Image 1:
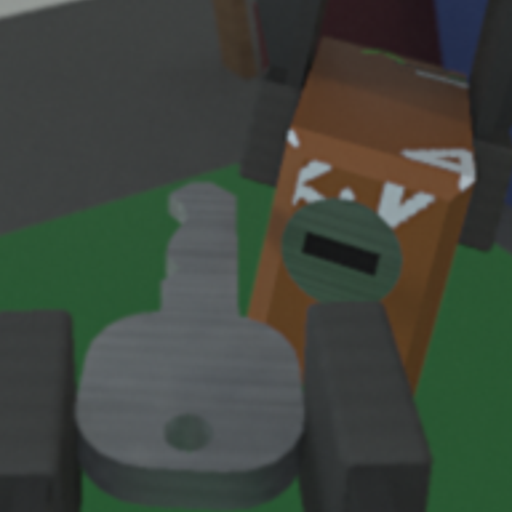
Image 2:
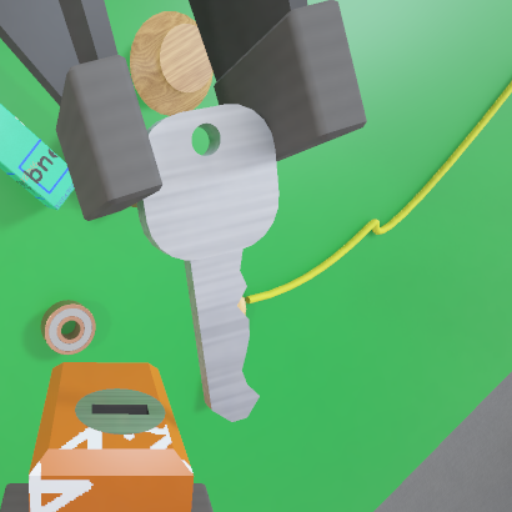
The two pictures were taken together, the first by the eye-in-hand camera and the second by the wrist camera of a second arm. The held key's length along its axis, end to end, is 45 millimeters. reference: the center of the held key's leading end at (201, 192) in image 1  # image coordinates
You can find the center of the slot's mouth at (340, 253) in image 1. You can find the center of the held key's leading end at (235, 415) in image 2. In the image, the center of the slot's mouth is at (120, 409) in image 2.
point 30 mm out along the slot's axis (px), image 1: (308, 431)
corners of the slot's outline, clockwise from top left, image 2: (92, 404), (146, 404), (149, 414), (91, 414)
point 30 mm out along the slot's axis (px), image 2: (125, 220)
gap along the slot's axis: 0.4 mm
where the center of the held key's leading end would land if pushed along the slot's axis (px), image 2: (235, 418)
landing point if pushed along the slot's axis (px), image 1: (202, 190)
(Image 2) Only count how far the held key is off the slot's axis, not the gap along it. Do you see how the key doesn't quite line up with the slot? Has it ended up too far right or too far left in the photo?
It's ended up too far right.
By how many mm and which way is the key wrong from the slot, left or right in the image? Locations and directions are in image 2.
18.0 mm right
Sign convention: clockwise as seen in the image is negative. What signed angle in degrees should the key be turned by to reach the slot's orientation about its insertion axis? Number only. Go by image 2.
-10
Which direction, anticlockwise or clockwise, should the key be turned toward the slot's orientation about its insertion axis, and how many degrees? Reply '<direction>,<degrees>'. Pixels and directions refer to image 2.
clockwise,10
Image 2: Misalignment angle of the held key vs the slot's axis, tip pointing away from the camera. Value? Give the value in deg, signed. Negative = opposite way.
4
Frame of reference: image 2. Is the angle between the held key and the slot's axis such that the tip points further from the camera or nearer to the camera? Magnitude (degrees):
4° further
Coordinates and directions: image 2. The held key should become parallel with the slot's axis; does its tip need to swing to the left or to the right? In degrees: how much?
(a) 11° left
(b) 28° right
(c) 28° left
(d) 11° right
a
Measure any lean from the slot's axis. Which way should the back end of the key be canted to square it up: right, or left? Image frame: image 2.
It should be canted right.
